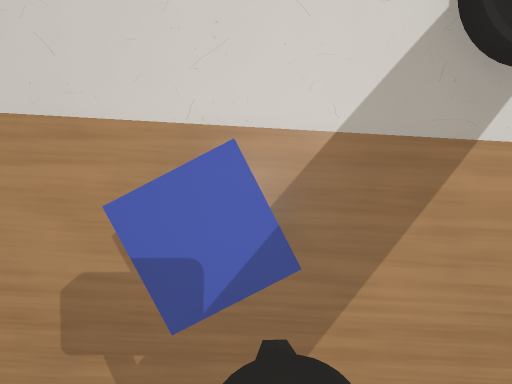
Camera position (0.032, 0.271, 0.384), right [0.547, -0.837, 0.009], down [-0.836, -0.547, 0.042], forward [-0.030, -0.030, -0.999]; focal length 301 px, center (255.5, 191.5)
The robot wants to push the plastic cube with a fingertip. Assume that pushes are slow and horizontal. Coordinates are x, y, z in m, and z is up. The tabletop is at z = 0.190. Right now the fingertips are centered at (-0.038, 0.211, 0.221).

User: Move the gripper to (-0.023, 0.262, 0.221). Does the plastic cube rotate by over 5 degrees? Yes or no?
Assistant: Yes

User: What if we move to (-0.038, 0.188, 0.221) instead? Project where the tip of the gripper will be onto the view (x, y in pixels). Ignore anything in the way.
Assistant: (309, 365)

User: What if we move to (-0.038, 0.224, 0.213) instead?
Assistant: (255, 324)
